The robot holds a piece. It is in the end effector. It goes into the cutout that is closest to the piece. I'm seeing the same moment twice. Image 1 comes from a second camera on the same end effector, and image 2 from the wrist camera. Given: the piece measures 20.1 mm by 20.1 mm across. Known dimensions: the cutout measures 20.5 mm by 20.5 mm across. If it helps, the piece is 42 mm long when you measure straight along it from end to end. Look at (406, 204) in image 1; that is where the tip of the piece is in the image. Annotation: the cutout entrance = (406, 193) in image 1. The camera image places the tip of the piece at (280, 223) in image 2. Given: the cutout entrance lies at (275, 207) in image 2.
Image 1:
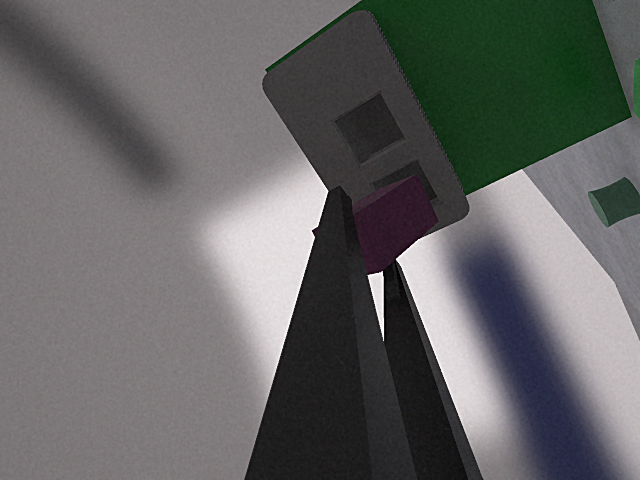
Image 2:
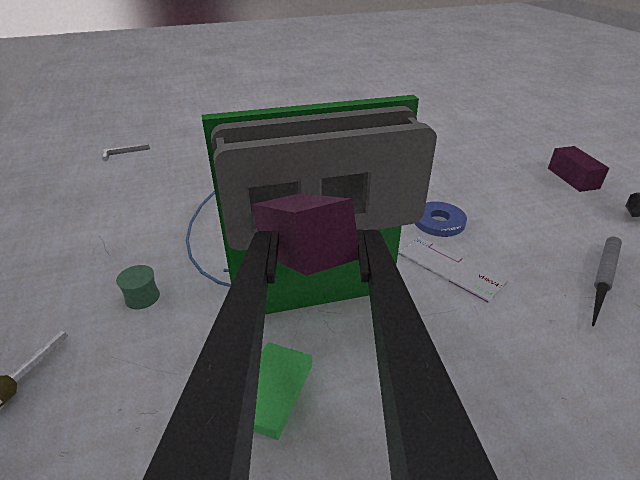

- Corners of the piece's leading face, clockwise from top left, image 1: (377, 189), (417, 173), (438, 221), (397, 233)
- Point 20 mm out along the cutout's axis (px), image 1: (407, 213)
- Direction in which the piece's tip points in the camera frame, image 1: [0.62, -0.41, 0.67]
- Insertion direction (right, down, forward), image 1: [0.15, -0.48, 0.87]
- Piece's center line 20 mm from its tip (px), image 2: (300, 228)
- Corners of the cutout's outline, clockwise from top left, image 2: (248, 189), (298, 182), (300, 223), (253, 230)
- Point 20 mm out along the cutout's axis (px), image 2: (284, 234)
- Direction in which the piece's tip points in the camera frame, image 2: [-0.44, -0.13, 0.89]
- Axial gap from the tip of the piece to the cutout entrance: 12.1 mm
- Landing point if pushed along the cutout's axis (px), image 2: (275, 207)
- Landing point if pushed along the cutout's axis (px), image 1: (406, 193)
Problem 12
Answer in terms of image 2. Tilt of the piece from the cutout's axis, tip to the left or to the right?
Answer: Left
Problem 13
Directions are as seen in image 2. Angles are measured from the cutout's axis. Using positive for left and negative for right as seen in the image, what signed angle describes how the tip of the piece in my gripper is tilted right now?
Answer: 18°
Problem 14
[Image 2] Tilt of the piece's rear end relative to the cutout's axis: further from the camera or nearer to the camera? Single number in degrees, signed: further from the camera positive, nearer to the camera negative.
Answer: -24
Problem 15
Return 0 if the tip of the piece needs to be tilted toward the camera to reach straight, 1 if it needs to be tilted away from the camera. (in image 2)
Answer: 0
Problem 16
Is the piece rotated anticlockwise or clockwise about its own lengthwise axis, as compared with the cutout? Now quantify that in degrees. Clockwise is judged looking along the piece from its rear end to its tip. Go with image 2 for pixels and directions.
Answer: 0°
